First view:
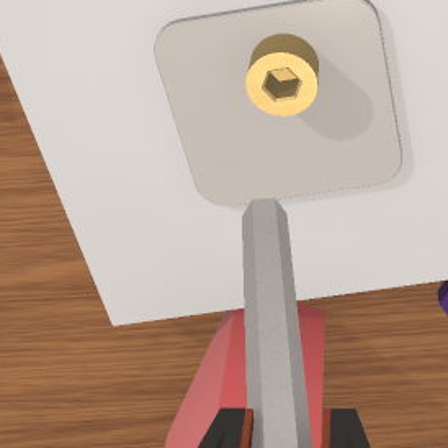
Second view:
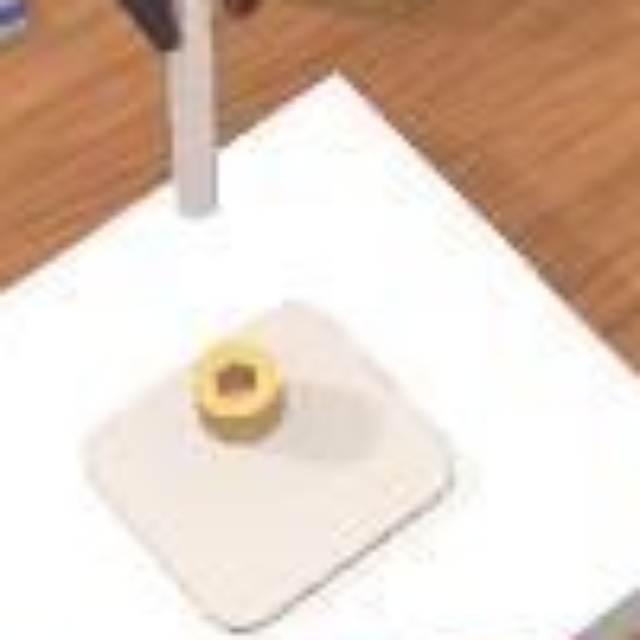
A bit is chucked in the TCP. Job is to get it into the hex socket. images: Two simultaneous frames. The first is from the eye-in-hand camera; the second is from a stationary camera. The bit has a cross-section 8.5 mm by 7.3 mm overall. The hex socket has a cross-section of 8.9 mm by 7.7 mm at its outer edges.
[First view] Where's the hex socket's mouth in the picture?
(281, 85)
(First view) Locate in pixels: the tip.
(264, 213)
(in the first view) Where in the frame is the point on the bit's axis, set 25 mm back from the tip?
(270, 299)
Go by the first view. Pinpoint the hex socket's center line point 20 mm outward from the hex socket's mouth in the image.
(275, 125)
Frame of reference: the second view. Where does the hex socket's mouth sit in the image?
(236, 379)
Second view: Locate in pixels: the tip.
(196, 205)
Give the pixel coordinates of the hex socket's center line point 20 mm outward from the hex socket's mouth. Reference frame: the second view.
(224, 325)
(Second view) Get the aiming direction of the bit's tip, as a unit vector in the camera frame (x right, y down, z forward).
[-0.08, 0.62, 0.78]
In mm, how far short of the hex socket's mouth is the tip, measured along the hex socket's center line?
57 mm
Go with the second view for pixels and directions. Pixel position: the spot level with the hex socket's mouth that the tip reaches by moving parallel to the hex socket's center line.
(232, 367)
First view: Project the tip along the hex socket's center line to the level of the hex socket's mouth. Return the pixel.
(283, 75)
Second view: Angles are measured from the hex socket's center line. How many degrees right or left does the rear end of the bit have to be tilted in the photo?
6° left.
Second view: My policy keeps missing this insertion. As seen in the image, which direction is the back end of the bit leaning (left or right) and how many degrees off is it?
Right, 6 degrees
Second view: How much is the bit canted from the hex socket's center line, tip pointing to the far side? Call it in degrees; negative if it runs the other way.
-4
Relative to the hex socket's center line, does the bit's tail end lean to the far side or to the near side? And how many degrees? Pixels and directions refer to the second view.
4° to the far side
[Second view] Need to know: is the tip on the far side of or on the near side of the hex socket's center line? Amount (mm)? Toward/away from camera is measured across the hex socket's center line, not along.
3 mm to the far side
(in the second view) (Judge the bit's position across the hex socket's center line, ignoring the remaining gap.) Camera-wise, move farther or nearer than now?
Nearer
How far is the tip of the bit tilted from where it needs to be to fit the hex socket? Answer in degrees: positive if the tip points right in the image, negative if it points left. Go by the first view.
-7°
